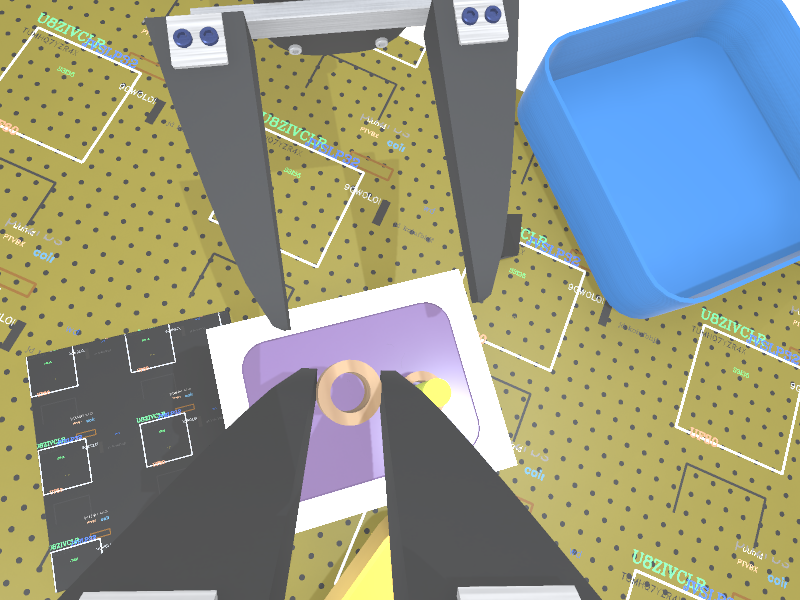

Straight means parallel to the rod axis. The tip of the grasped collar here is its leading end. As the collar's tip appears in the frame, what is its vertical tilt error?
Tip tilted up
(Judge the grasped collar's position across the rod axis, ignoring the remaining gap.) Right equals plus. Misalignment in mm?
-29.0 mm
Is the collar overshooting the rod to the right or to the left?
left
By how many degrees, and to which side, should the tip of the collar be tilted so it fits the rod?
7° to the right
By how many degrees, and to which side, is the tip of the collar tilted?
7° to the left
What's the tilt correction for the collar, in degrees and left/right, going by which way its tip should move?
7° right
